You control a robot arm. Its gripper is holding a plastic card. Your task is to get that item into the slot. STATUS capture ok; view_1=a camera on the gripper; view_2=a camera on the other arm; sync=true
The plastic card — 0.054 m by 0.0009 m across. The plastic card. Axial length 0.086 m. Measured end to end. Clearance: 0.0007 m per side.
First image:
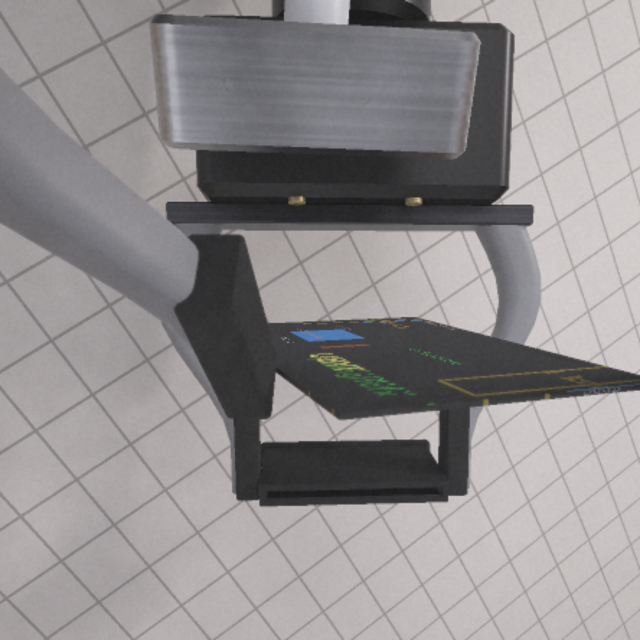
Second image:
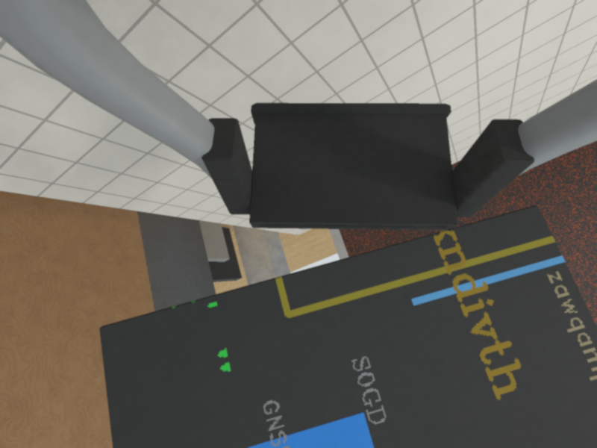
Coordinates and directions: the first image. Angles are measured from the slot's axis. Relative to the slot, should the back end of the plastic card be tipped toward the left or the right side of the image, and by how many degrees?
Toward the left side, 16.0 degrees
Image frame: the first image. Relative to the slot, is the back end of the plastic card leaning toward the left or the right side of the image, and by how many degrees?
Toward the right side, 16.0 degrees
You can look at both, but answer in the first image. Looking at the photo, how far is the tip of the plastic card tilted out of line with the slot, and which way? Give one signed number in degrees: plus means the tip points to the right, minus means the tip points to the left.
-16.0°
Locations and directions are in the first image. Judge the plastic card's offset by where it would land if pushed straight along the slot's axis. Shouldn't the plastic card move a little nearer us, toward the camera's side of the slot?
No
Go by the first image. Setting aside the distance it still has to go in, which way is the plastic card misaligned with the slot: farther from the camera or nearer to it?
Nearer
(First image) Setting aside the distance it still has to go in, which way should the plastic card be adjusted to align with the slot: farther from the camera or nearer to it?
Farther
